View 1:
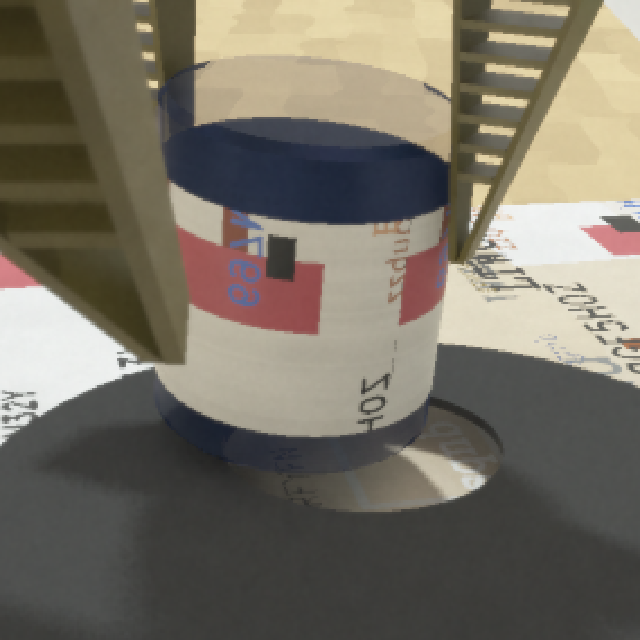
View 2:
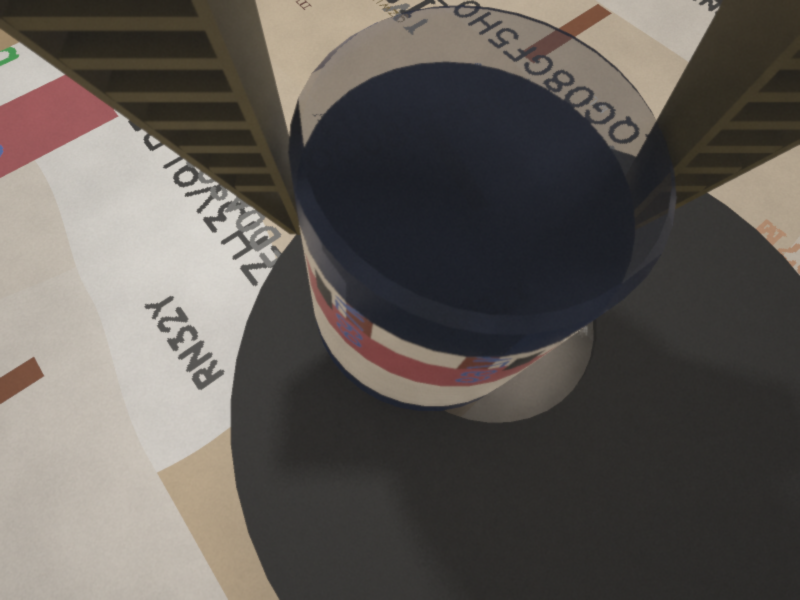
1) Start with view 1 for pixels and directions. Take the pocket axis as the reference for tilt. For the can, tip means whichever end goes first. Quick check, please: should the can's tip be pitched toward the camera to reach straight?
Yes

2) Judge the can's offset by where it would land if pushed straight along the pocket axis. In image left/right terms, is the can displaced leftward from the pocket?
Yes

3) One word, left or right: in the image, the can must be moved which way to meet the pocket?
right

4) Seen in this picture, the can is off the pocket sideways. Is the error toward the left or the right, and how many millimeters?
Toward the left, 16 mm

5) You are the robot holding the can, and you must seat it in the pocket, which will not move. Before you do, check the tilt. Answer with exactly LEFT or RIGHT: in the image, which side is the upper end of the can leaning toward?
RIGHT

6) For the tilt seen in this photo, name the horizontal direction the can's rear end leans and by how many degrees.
Right, 4°

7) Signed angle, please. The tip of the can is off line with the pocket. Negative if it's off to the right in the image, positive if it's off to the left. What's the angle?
4°

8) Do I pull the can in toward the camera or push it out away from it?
Pull it in toward the camera, 10 mm.
